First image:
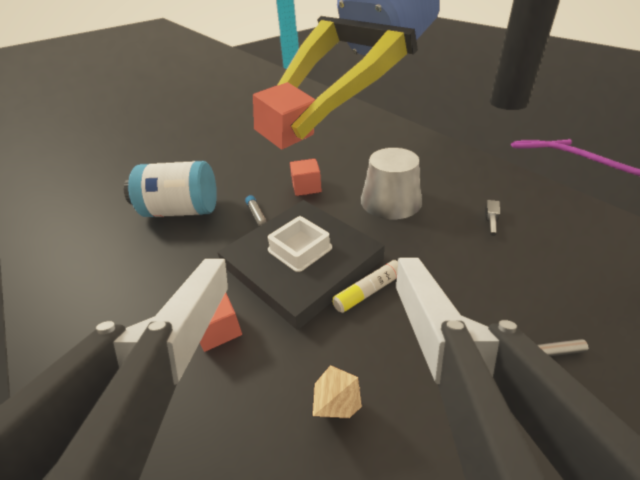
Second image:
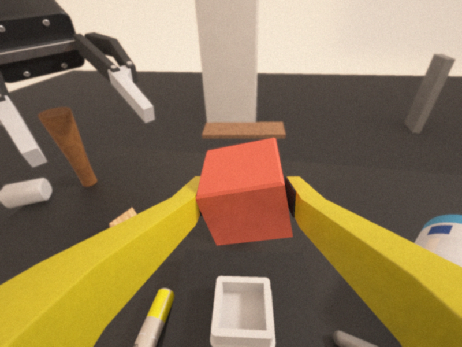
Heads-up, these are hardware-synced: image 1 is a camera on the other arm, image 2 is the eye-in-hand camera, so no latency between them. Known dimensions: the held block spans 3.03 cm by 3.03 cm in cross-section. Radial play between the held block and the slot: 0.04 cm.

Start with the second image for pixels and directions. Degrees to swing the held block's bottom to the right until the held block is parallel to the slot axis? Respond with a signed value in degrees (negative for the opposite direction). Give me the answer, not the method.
-12

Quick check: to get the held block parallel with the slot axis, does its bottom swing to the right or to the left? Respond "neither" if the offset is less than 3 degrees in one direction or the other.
left

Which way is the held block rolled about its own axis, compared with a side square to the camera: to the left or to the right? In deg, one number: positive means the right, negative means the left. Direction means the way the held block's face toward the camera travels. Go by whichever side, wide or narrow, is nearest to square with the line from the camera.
-11

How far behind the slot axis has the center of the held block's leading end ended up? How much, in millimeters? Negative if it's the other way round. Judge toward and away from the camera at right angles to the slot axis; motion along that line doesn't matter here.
-3

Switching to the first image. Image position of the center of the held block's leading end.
(284, 132)

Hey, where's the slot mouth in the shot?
(298, 235)

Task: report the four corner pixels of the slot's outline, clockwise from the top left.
(273, 236), (299, 219), (323, 234), (296, 252)

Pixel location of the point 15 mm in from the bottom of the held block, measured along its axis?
(284, 114)

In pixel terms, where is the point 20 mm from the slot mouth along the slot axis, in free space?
(295, 217)

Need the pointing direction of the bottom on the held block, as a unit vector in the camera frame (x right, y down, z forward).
[-0.10, 0.65, 0.76]

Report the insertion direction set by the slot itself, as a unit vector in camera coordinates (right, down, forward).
[0.06, 0.75, 0.66]

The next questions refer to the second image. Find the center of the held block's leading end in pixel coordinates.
(253, 214)

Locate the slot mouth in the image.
(242, 304)

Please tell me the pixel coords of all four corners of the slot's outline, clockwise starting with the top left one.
(222, 281), (264, 283), (266, 330), (218, 328)

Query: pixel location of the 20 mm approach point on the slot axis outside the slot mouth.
(242, 289)

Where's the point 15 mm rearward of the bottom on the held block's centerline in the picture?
(246, 189)

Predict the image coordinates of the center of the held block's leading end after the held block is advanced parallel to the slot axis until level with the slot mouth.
(250, 309)

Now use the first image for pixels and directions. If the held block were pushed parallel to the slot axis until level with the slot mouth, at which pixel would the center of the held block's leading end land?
(297, 230)

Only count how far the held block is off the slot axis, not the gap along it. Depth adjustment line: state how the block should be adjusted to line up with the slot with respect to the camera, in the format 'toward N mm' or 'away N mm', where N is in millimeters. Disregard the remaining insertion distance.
toward 6 mm
